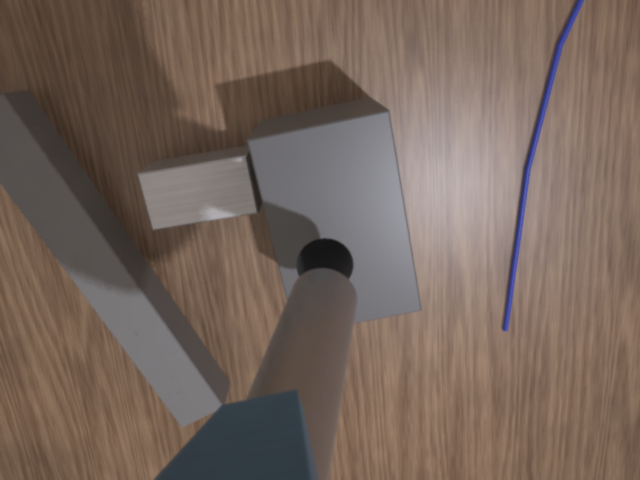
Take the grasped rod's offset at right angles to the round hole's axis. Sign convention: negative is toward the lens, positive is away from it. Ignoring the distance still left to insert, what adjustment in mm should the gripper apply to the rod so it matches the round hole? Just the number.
1.8
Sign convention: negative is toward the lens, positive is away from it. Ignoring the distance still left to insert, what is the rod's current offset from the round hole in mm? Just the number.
-1.8
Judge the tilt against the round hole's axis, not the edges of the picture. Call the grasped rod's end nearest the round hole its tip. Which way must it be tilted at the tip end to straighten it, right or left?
left
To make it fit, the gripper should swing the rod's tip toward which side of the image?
Left
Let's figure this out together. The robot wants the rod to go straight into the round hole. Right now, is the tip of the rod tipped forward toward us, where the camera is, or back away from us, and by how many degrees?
Forward toward us, 2 degrees.
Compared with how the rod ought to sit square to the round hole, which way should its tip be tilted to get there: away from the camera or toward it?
Away from the camera
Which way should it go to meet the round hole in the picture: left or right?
Right
